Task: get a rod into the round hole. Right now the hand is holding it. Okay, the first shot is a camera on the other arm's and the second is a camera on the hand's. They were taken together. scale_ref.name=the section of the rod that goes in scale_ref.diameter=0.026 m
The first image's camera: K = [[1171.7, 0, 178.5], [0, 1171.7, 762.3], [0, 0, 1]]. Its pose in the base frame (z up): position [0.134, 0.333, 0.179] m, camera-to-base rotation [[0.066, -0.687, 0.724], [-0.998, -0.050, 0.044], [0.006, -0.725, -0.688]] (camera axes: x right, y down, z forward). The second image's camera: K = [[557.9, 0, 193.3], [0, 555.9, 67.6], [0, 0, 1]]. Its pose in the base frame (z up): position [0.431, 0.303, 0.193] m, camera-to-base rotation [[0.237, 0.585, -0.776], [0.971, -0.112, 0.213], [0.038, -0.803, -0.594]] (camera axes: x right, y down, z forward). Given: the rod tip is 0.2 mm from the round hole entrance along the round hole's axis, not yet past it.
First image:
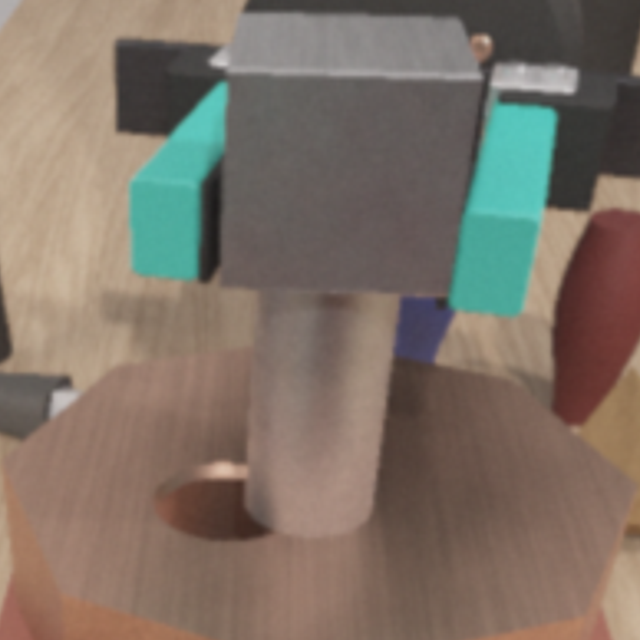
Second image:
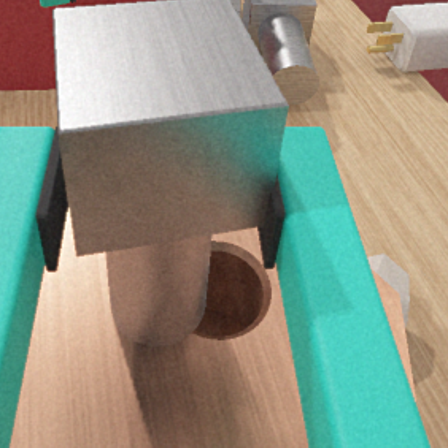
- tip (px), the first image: (308, 502)
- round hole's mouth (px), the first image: (226, 501)
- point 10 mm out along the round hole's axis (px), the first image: (228, 457)
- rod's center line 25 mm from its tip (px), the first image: (318, 388)
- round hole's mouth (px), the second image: (217, 286)
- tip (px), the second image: (158, 299)
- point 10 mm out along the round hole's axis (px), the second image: (219, 265)
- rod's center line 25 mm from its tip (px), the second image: (158, 243)
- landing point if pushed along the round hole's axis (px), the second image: (158, 299)
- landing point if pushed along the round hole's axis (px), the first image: (308, 503)
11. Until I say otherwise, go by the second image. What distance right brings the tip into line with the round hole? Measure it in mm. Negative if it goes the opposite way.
16
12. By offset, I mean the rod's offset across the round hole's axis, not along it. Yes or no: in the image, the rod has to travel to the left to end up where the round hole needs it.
No
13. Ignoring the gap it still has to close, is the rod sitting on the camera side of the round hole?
Yes
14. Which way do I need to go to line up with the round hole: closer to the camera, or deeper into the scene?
Deeper into the scene.
